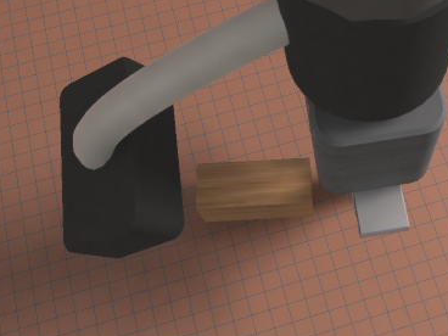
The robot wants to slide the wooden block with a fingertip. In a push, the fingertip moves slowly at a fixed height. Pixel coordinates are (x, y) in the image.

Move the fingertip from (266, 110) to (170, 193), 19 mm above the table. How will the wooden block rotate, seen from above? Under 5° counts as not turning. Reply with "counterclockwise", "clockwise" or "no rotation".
counterclockwise
